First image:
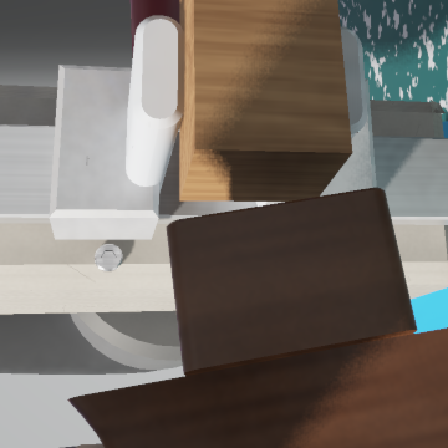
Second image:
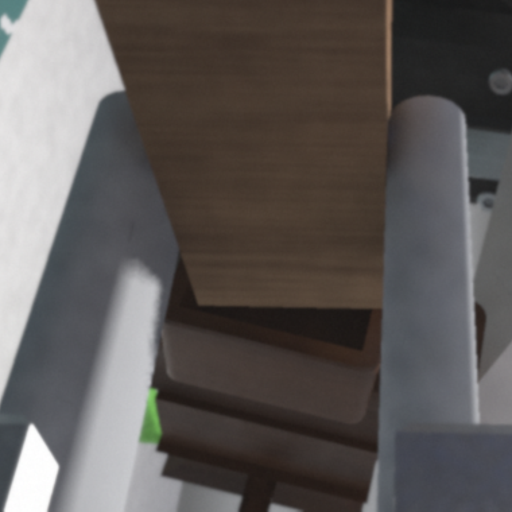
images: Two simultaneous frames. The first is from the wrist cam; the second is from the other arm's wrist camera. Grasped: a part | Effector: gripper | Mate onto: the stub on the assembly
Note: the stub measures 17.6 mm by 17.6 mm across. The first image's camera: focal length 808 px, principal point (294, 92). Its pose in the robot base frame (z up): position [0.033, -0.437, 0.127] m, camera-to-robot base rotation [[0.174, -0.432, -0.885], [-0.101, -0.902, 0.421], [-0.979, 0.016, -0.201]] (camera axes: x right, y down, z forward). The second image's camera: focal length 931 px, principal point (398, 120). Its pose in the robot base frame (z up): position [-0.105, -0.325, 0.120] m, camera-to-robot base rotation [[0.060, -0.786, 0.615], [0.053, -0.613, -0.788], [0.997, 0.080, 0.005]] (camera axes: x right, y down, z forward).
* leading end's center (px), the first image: (274, 230)
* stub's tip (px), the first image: (261, 178)
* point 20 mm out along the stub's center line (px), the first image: (268, 353)
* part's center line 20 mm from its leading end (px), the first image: (307, 416)
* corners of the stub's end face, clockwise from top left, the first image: (195, 149), (352, 153), (315, 202), (179, 200)
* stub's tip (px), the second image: (299, 226)
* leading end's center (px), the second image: (295, 249)
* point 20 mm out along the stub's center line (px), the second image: (312, 316)
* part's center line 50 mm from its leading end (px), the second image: (279, 419)
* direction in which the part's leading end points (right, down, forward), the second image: [0.13, -0.61, -0.78]
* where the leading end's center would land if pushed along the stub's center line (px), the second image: (290, 215)
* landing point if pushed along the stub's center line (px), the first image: (271, 174)

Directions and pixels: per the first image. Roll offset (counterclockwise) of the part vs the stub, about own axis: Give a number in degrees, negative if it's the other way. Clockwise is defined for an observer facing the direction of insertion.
10

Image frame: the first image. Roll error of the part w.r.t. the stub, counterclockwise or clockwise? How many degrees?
counterclockwise, 10°

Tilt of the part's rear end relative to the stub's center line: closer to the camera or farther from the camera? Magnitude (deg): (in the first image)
farther, 2°

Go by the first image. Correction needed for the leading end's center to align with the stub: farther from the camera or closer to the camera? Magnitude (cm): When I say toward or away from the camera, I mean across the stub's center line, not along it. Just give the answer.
farther, 0.11 cm

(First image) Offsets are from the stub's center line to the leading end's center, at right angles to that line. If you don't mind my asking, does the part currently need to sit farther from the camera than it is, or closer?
farther

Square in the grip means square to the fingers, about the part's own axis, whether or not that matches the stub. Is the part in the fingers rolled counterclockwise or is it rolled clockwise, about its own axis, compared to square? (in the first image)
clockwise

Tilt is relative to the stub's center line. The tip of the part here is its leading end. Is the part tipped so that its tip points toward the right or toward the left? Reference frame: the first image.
Its tip points toward the left.

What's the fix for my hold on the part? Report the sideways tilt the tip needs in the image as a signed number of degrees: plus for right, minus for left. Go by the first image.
7°

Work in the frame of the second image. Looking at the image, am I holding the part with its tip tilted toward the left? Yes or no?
No

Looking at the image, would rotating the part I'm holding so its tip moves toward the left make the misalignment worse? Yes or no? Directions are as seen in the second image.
No

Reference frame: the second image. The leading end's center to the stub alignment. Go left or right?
right

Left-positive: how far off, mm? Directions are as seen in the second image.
0.8 mm
